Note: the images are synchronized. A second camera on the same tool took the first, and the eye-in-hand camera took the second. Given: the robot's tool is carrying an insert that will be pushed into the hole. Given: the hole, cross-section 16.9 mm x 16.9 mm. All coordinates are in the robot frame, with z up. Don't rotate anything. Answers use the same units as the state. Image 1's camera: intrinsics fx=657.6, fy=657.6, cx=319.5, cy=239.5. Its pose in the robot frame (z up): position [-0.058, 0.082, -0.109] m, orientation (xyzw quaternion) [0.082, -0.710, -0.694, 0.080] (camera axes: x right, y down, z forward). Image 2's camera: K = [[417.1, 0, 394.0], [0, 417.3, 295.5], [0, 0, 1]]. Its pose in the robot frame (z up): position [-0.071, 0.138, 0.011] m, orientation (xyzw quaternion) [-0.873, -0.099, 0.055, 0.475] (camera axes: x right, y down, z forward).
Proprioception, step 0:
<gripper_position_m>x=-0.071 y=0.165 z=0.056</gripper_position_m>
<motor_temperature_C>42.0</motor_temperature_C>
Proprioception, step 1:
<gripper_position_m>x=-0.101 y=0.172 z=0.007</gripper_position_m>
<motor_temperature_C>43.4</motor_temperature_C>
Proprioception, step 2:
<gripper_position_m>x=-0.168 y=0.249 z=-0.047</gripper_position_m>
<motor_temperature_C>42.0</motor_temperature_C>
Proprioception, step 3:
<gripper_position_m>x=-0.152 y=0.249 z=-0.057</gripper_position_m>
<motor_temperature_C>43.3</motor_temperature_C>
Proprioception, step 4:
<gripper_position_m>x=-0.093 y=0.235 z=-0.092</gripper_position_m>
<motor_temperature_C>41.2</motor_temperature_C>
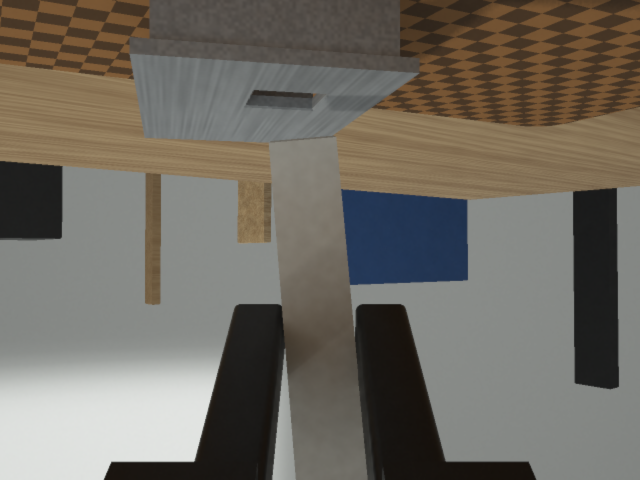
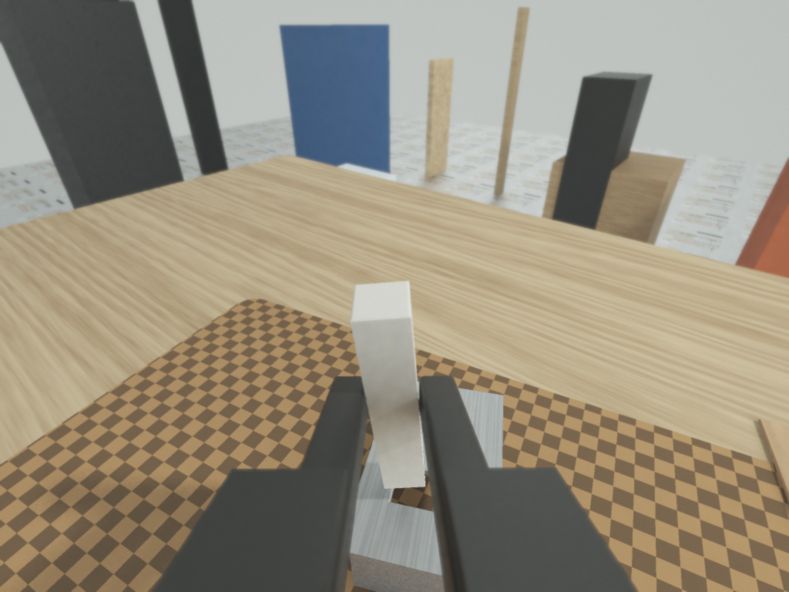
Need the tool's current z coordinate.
-0.092 m

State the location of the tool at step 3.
x=-0.152 y=0.249 z=-0.057

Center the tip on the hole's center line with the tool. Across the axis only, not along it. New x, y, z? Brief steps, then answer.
Now at x=-0.093 y=0.235 z=-0.092
Move by x=0.004 y=0.001 z=0.000
x: -0.093 + 0.004 = -0.089
y: 0.235 + 0.001 = 0.236
z: -0.092 + 0.000 = -0.092
=> x=-0.089 y=0.236 z=-0.092

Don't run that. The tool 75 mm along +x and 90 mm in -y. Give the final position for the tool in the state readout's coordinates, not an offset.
x=-0.018 y=0.145 z=-0.092
